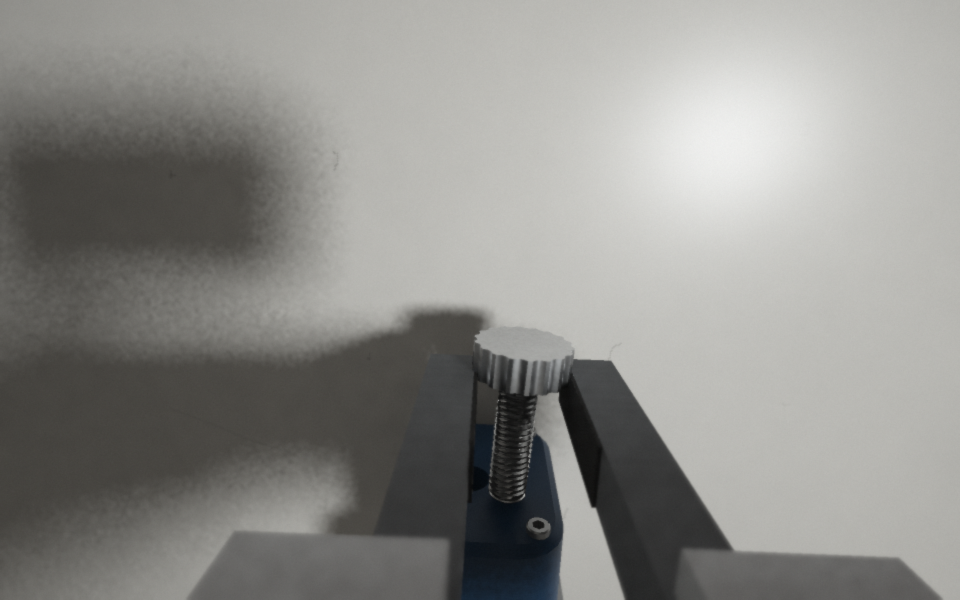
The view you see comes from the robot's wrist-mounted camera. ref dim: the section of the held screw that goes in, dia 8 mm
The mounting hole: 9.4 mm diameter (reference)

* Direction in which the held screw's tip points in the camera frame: [-0.09, 0.96, 0.26]

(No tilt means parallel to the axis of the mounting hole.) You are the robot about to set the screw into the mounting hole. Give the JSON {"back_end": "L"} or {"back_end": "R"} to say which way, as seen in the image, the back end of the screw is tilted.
{"back_end": "R"}

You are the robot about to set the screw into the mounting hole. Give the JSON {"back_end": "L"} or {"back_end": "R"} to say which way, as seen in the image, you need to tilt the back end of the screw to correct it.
{"back_end": "L"}

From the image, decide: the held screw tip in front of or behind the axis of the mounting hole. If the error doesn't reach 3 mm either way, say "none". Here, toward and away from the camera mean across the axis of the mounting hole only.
In front

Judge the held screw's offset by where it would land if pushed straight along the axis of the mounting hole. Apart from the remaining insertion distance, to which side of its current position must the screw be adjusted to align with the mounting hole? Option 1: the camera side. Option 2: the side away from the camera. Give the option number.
2
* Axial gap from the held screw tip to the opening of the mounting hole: 1.4 mm
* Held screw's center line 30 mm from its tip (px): (522, 358)
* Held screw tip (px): (506, 492)
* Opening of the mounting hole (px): (468, 478)
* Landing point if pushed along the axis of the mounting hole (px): (506, 498)

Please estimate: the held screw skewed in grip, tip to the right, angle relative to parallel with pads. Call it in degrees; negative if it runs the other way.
-3
